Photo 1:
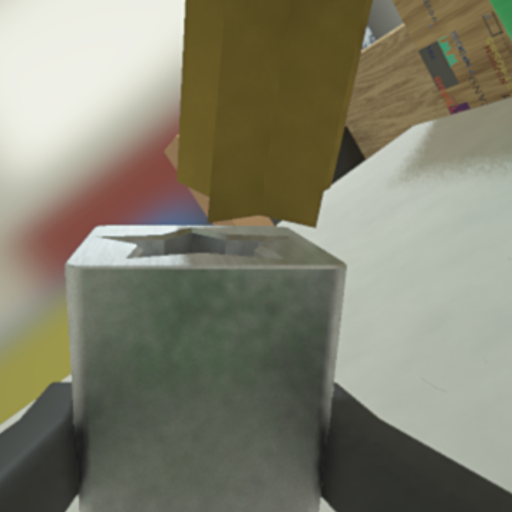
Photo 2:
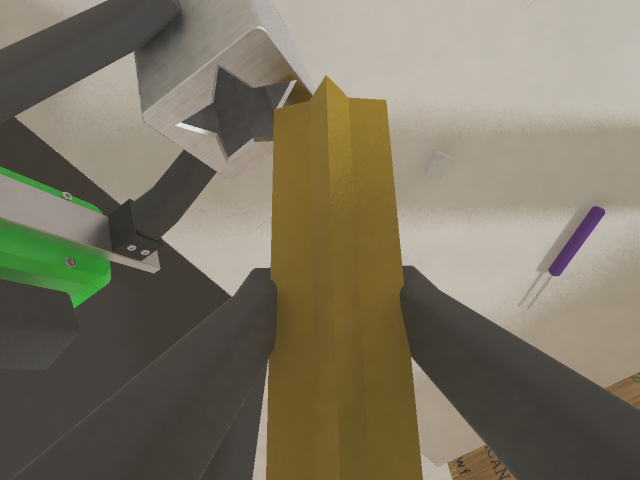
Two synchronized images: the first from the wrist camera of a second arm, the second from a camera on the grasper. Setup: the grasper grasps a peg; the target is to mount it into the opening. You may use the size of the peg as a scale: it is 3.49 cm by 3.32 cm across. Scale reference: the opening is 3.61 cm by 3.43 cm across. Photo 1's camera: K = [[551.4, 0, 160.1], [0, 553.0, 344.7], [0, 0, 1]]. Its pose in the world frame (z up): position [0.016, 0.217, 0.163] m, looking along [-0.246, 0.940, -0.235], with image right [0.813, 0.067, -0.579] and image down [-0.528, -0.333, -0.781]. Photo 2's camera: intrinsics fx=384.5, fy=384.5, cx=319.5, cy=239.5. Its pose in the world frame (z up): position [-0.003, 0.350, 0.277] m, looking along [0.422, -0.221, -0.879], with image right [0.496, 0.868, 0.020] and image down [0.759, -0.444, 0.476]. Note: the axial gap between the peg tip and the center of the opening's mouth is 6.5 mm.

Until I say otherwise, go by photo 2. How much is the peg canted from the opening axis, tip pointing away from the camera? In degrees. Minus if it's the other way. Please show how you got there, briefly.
If it were straight, the peg would be seen about 46° from end-on
It's seen about 53° from end-on
Its tail end leans 53 - 46 = 7° further from the camera, so its tip points nearer to the camera
Answer: -7
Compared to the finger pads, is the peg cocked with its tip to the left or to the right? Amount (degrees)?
0°
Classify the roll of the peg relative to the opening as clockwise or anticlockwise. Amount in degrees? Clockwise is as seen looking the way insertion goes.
3° clockwise
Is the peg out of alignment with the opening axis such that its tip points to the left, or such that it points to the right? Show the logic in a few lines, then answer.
Tip at (330, 116)
50 mm back along its center line: (336, 264)
If it were straight, that would be at (391, 244)
The difference has a component of 57.0 px to the left
At about 3.69 px/mm, that's 57.0 / 3.69 = 15.4 mm
Its tail end leans asin(15.4 / 50) = 18° that way, so its tip points to the right
Answer: right
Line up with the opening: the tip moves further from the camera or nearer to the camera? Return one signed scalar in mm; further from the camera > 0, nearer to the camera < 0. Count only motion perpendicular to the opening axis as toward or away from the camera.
-7.0
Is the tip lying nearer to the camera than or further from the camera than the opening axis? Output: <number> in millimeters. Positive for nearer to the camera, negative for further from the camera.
-7.0
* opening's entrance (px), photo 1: (197, 241)
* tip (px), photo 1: (255, 195)
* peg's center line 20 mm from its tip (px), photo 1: (268, 98)
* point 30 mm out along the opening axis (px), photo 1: (201, 58)
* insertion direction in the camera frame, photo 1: [0.00, 0.94, 0.33]
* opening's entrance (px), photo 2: (243, 117)
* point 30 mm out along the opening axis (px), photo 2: (265, 190)
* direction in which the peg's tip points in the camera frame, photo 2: [-0.02, -0.94, 0.33]
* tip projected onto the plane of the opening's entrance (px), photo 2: (324, 103)
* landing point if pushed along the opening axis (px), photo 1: (253, 225)
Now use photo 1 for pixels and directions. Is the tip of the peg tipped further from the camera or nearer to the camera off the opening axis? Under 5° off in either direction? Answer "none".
further
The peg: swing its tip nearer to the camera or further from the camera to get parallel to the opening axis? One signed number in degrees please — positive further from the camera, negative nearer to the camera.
-19
